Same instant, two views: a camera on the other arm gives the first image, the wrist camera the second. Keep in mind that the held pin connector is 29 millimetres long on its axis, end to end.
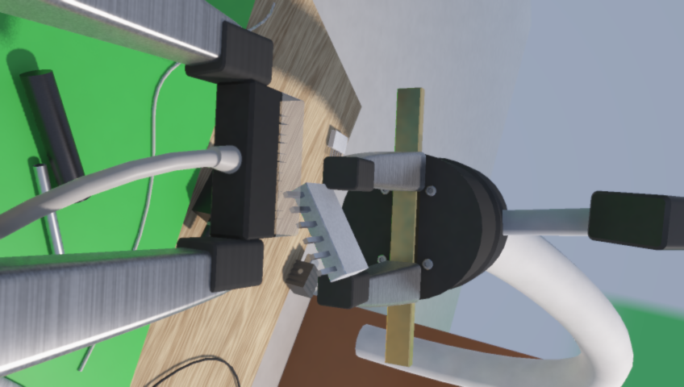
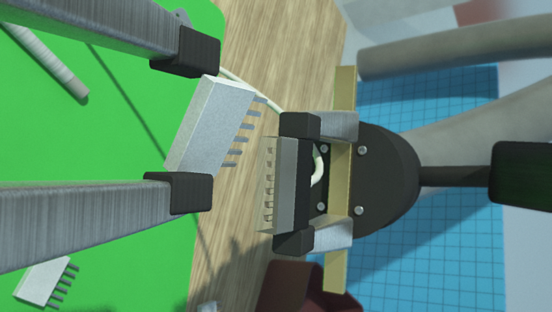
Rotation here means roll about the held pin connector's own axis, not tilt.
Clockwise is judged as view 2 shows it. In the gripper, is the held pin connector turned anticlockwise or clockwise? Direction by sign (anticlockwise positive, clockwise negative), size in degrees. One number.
-29
